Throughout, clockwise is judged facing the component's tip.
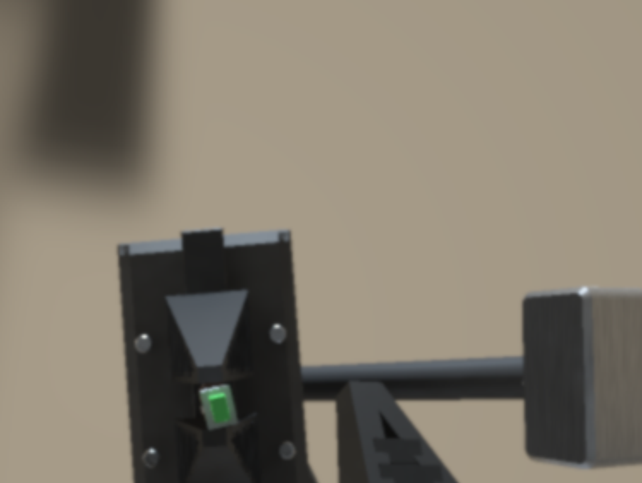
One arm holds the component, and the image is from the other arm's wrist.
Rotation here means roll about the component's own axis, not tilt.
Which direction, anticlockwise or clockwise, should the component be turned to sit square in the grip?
clockwise
